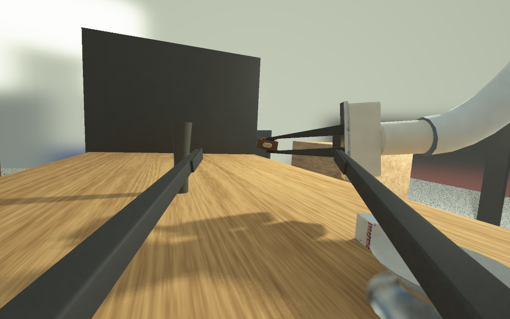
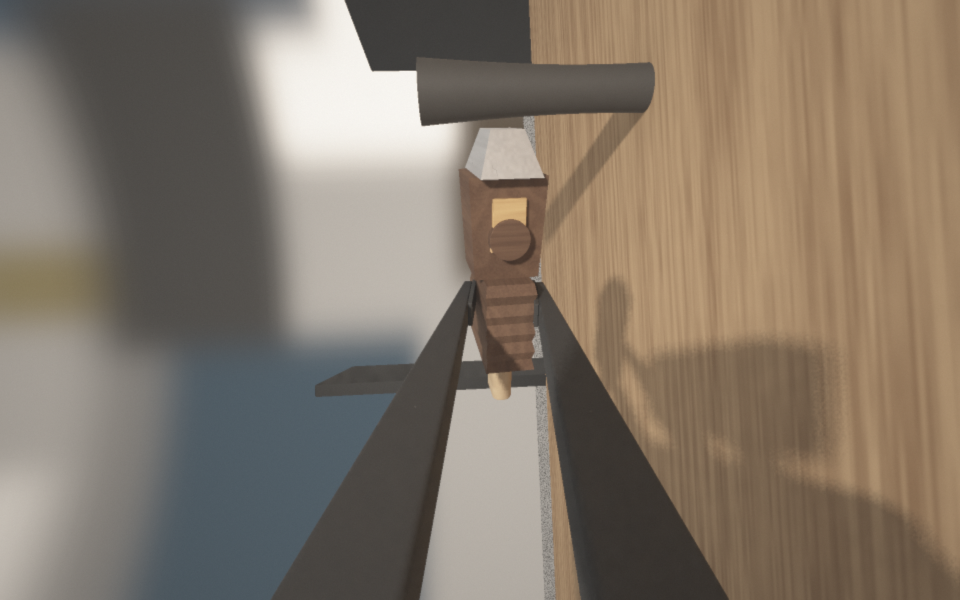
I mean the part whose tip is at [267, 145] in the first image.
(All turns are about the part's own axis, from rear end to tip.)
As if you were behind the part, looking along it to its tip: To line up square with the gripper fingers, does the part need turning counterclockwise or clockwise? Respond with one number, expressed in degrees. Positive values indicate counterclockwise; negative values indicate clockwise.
-12
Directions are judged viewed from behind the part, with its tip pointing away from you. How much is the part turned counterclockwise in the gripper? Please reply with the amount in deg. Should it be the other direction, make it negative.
+12
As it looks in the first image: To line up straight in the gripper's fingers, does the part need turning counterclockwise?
Yes
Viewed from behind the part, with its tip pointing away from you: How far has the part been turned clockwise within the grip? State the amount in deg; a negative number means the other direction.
-12
